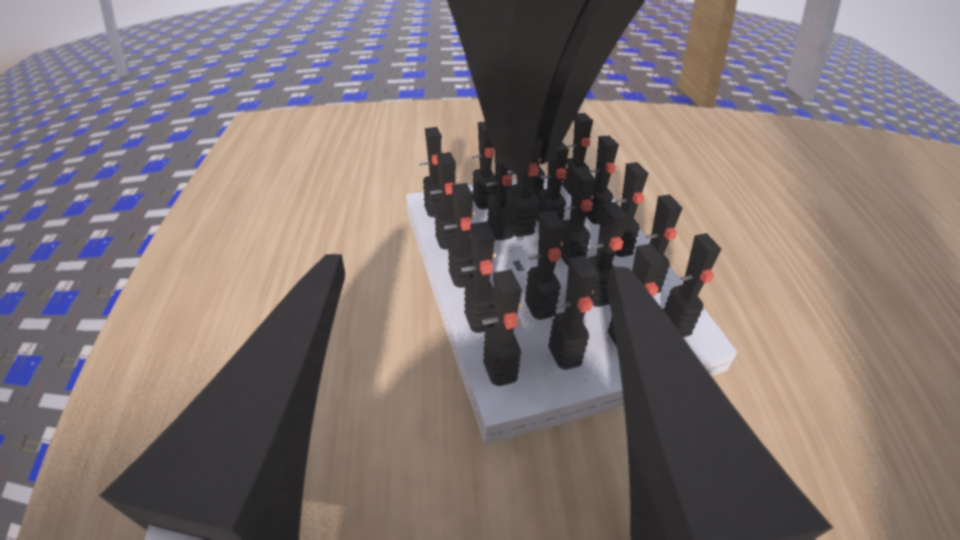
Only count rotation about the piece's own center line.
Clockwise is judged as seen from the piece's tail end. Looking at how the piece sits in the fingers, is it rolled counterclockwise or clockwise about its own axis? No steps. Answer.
clockwise

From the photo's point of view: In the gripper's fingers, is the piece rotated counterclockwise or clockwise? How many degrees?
25° clockwise

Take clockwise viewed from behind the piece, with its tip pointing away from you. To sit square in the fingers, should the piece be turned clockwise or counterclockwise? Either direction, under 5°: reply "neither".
counterclockwise
